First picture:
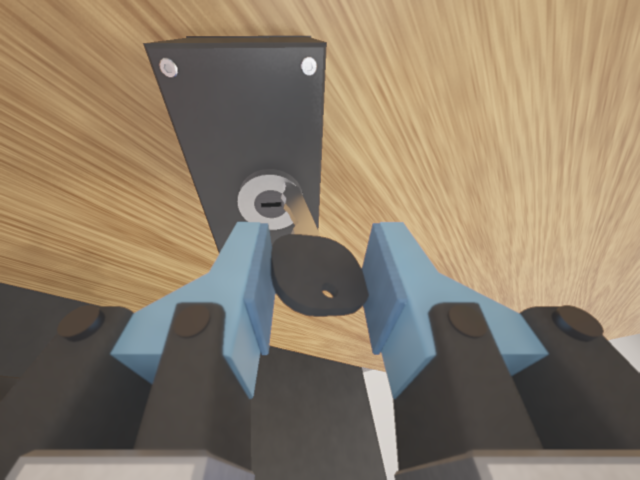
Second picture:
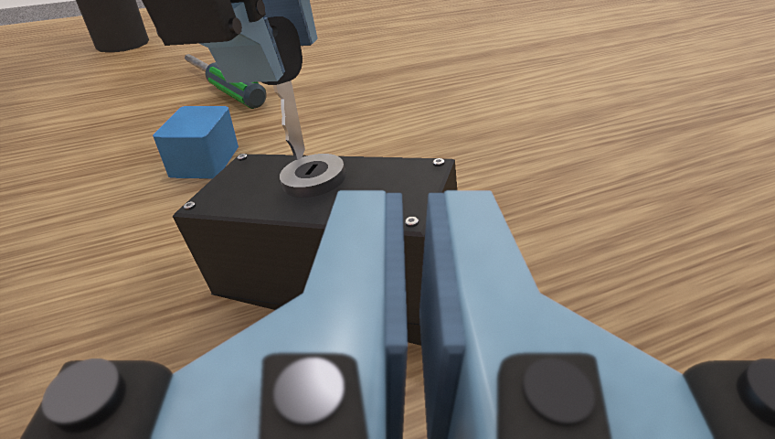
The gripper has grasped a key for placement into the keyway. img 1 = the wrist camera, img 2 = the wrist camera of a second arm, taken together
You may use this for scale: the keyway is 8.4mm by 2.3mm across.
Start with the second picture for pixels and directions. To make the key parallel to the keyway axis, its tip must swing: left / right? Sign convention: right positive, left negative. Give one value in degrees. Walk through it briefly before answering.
Tip at (298, 158)
50 mm back along its center line: (272, 35)
If it were straight, that would be at (262, 39)
The difference has a component of 10.1 px right
At about 2.7 px/mm, that's 10.1 / 2.7 = 3.7 mm
Its back end leans asin(3.7 / 50) = 4° that way, so its tip points left
Final answer: 4

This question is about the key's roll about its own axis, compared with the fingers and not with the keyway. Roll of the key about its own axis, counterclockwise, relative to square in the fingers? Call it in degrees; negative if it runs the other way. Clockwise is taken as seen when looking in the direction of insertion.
-18

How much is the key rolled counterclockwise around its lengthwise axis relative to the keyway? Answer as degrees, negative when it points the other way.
-18

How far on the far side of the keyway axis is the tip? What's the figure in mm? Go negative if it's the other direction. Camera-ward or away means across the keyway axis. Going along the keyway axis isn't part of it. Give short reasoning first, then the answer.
The second picture: tip at (298, 158), keyway at (311, 169)
The first picture: tip at (286, 184), keyway at (271, 204)
Let g be the gap along the axis, d the offset away from the second picture's camera, and s the offset to the right in the second picture
s ≈ -4.1 mm
In the second picture it looks 5.8 mm out along the axis: 0.89 g + 0.46 d + 0.01 s = 5.8
In the first picture it looks -8.1 mm out along the axis: 0.56 g - 0.54 d + 0.63 s = -8.1
Solving: g = 0.8 mm, d = 11.1 mm
Final answer: 11.1

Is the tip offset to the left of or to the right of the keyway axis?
left

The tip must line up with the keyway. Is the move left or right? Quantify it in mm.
4.1 mm right

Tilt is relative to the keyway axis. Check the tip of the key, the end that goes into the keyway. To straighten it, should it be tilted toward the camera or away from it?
Away from it

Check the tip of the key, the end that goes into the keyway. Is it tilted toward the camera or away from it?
Toward the camera
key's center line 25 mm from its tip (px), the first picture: (301, 223)
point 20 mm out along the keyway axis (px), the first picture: (270, 237)
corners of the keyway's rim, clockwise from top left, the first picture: (260, 202), (281, 201), (281, 206), (261, 207)
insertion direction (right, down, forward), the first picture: [-0.10, -0.66, 0.74]
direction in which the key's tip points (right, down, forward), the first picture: [-0.24, -0.64, 0.73]
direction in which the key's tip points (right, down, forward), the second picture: [0.11, 0.88, 0.46]
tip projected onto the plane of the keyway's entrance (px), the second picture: (298, 160)
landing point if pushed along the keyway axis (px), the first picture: (286, 183)

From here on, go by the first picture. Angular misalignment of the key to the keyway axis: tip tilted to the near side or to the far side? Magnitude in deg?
1° to the far side
